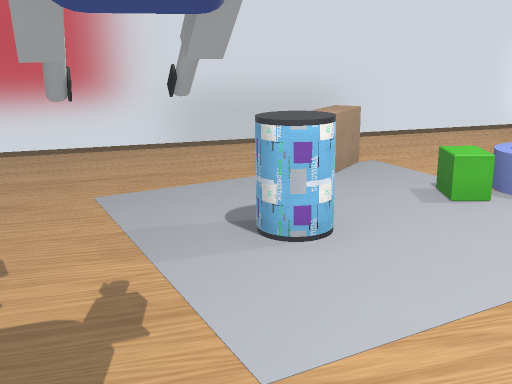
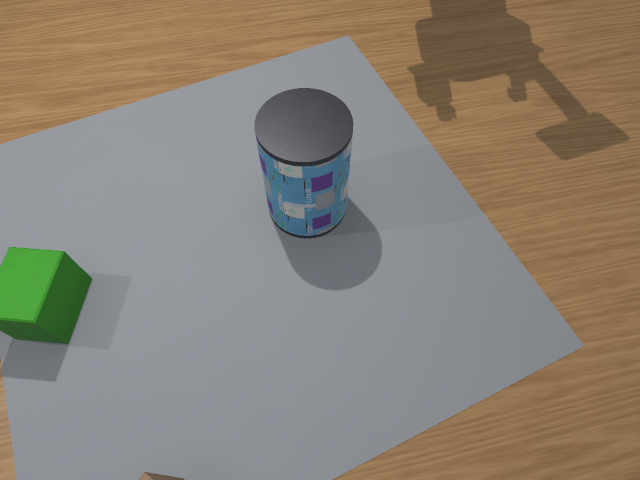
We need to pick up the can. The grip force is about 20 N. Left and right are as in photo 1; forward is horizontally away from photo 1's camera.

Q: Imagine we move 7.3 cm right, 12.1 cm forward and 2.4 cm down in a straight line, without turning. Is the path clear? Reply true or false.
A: true
